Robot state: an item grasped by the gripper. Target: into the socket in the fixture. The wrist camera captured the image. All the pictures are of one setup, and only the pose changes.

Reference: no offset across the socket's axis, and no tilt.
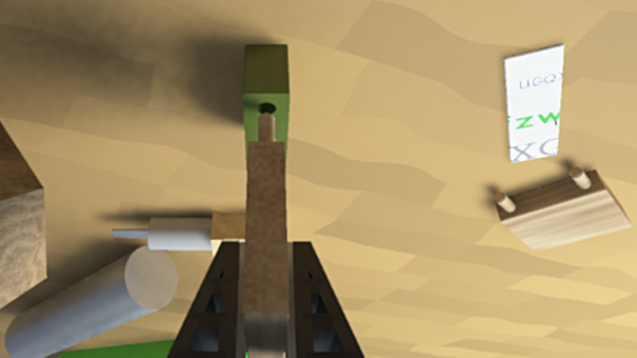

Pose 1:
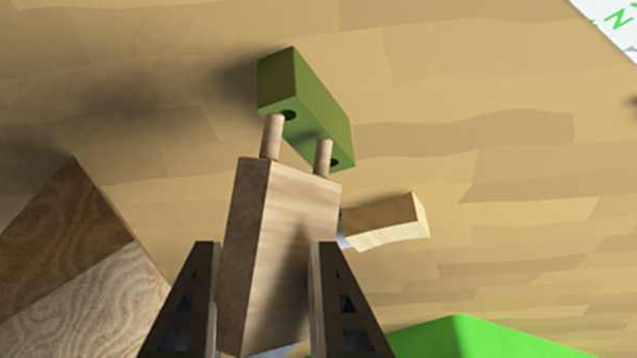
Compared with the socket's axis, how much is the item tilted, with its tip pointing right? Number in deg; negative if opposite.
12.3
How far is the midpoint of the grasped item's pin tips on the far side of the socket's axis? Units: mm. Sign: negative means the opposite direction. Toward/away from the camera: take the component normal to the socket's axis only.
-15.1
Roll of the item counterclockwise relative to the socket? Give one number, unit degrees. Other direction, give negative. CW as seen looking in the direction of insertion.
-1.3
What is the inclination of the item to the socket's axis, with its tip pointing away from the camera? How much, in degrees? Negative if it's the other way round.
-25.2
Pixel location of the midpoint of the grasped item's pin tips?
(302, 127)
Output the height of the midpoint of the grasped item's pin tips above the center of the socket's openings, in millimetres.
6.2

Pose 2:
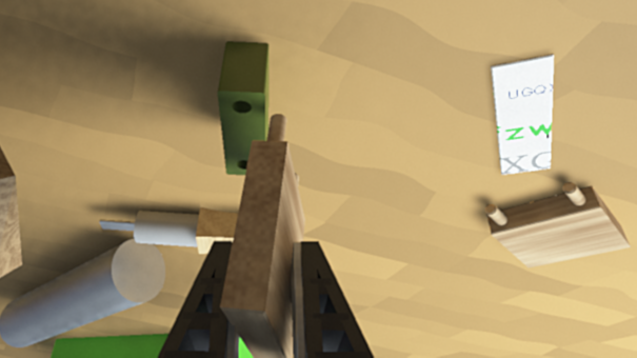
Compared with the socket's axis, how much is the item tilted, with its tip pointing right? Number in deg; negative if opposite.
4.4
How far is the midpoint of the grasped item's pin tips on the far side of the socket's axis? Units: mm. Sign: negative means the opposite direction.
0.8
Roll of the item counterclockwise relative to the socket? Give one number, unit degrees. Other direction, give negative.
9.4
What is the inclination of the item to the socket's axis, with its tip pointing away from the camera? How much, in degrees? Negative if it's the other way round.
-0.3
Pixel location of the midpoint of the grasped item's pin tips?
(286, 148)
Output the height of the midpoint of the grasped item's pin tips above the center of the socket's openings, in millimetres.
1.6

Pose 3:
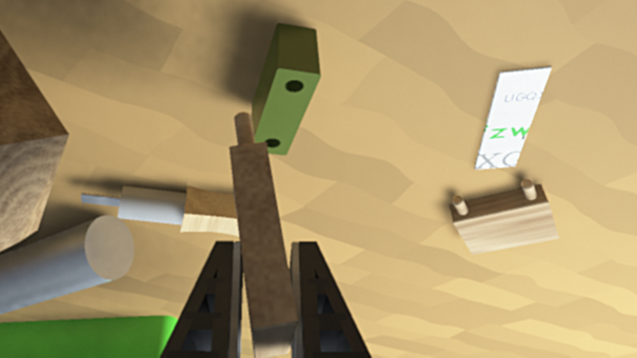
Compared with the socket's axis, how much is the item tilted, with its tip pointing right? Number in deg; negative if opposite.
-9.0
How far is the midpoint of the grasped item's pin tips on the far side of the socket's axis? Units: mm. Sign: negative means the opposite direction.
-3.2
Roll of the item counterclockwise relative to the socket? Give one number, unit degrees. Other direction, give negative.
12.0
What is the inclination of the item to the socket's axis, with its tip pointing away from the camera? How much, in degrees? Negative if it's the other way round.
-5.9
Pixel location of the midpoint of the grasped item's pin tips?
(243, 142)
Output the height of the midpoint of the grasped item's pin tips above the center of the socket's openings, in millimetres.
11.2

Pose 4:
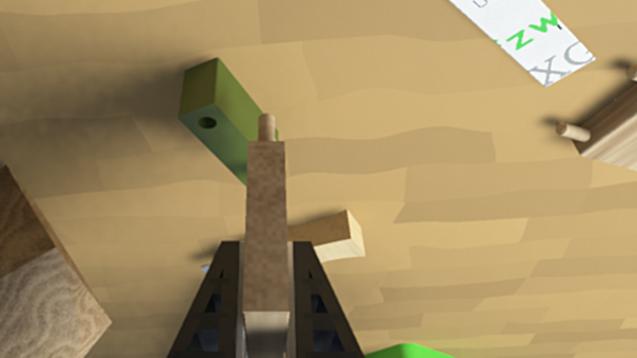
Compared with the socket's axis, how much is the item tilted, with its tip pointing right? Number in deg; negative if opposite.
1.1
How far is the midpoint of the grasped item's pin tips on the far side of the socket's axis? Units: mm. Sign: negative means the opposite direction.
-5.7
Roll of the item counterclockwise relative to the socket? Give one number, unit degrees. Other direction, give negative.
-27.5
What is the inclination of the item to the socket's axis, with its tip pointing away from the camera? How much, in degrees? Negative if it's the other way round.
-2.8
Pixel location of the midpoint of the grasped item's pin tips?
(266, 147)
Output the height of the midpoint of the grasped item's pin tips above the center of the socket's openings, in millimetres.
3.5

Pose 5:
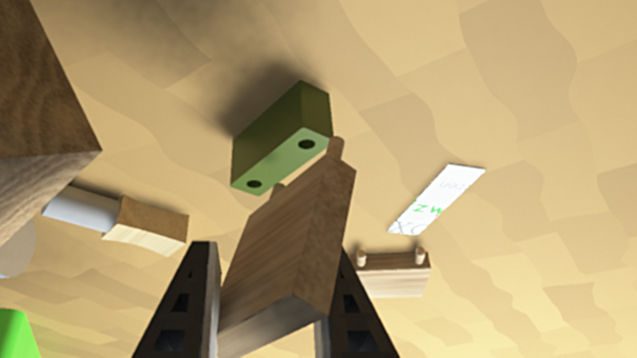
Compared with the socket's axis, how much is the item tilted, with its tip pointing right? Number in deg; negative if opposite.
15.3
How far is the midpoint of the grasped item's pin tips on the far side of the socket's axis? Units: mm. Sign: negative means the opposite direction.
-10.0
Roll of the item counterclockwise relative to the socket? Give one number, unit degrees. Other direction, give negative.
3.1
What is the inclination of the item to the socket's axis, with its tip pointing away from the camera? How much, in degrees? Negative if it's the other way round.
12.2
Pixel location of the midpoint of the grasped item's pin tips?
(307, 164)
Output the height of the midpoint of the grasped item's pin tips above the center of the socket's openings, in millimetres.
6.4

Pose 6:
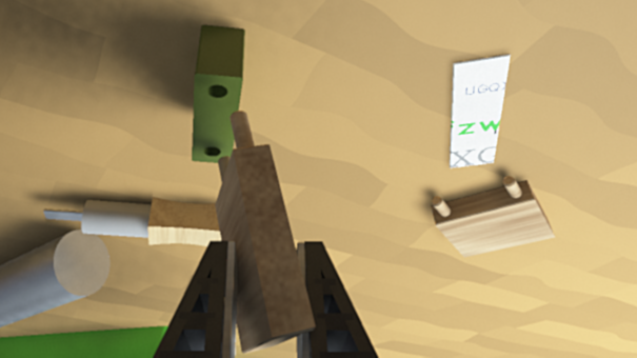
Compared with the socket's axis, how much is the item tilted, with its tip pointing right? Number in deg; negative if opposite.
-14.4
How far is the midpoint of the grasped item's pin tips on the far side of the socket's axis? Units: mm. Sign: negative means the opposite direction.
-1.6
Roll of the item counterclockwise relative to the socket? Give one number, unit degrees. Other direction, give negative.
-2.2
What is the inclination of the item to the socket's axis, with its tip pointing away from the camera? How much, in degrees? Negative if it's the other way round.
-10.8
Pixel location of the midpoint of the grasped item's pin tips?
(230, 137)
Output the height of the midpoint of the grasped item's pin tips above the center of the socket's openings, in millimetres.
5.4

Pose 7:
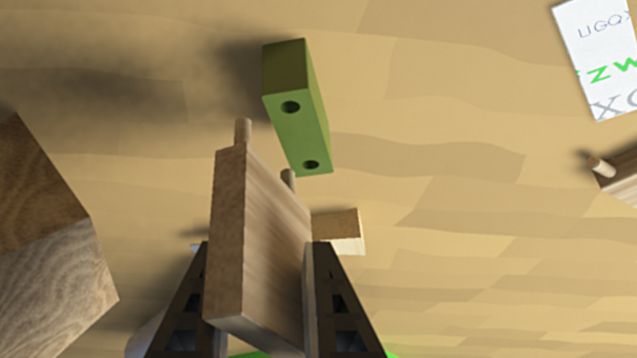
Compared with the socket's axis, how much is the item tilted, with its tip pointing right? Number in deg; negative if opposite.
-0.2
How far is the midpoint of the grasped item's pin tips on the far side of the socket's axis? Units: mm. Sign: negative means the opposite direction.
3.7
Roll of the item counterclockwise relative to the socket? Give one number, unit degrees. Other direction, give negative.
11.9
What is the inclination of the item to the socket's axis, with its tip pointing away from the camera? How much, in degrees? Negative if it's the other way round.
0.0
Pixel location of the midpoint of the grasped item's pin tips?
(266, 147)
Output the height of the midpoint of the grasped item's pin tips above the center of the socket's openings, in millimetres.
0.2
